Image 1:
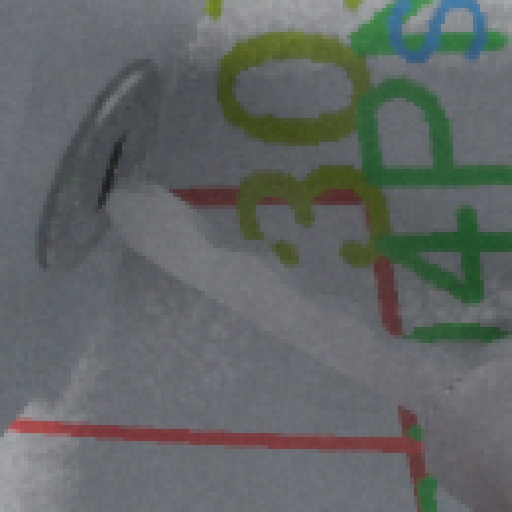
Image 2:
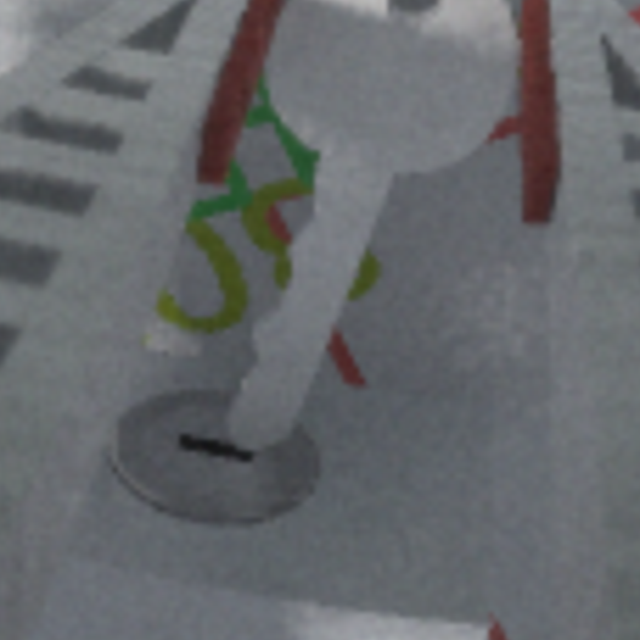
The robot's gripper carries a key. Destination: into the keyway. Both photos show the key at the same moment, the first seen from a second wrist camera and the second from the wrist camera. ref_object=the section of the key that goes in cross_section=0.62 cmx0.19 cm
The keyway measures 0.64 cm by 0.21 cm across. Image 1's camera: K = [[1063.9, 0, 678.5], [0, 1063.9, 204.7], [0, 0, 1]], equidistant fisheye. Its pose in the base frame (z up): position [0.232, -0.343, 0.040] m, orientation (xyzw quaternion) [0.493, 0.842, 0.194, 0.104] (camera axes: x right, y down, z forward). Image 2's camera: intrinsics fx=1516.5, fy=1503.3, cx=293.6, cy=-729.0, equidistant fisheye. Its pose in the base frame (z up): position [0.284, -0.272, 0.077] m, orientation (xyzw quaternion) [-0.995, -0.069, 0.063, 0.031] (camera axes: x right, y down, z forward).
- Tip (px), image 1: (113, 191)
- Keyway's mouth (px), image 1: (110, 172)
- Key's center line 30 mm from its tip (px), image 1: (432, 381)
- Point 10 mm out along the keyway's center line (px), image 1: (221, 230)
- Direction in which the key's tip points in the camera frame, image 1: [-0.79, -0.52, -0.34]
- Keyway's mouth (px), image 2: (215, 448)
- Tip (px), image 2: (245, 443)
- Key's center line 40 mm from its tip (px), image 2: (390, 64)
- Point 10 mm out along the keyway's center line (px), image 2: (230, 365)
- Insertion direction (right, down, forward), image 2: [-0.14, 0.99, -0.05]
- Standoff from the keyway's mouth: 0.3 mm
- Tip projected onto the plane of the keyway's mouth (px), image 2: (244, 445)
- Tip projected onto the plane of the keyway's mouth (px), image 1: (109, 189)
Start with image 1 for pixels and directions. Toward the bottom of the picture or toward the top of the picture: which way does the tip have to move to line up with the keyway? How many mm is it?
Up, 1.2 mm
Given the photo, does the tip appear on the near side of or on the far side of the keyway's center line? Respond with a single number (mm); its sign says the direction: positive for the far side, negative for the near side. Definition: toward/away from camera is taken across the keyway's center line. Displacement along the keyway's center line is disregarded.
2.2
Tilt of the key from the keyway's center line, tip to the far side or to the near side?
Near side
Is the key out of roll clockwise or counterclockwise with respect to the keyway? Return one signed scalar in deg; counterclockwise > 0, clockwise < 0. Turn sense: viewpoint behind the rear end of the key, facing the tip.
0
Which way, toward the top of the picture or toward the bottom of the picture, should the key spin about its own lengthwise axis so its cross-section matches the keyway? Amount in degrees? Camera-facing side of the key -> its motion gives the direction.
0°
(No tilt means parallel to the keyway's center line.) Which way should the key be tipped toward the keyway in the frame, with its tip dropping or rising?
dropping
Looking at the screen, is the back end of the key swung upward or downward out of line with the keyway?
downward
